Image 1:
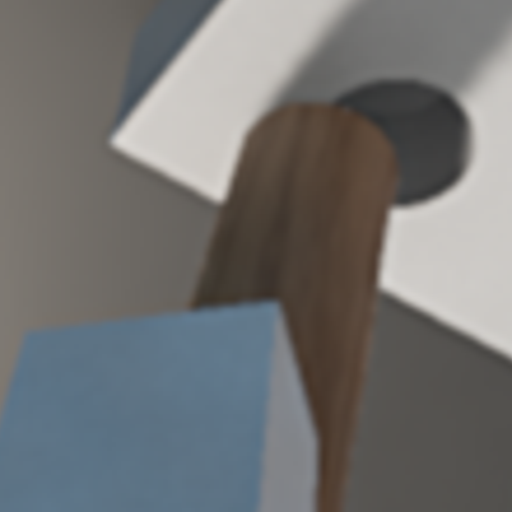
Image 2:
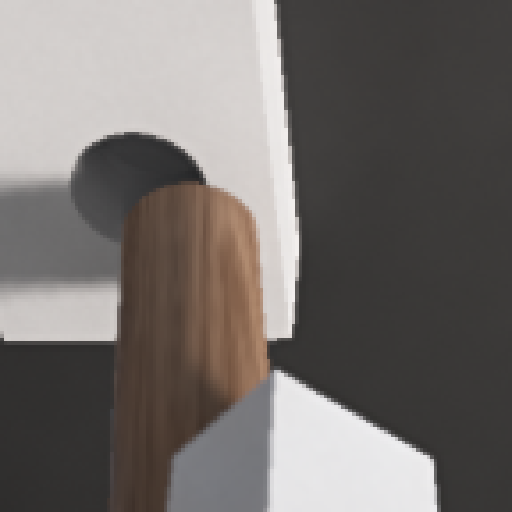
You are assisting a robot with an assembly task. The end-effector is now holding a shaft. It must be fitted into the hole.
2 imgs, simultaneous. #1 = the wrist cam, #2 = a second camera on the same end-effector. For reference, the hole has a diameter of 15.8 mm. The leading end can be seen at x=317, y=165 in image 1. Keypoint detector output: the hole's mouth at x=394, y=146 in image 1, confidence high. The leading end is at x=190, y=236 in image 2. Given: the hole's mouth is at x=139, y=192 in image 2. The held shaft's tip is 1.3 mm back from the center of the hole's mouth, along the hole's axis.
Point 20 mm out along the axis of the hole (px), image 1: x=405, y=294
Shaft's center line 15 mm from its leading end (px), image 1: x=290, y=279
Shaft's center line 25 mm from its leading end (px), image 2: x=192, y=409
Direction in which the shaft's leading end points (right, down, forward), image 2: [-0.09, -0.60, 0.80]
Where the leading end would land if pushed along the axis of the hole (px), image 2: x=191, y=229
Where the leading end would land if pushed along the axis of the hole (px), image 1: x=317, y=157
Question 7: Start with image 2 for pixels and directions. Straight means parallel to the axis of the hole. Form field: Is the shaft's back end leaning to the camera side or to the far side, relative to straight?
The back end leans 3.4° to the far side.
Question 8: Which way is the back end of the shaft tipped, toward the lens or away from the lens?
Away from the lens
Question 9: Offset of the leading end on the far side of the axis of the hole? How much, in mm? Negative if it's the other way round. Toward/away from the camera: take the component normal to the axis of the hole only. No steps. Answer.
3.1
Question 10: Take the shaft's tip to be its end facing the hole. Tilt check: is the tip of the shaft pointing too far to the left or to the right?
left
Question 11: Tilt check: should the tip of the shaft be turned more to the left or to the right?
right
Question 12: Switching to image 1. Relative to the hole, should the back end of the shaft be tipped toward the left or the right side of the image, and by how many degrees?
Toward the right side, 8.7 degrees
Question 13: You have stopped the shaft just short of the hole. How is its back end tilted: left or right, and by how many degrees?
Left, 8.7°
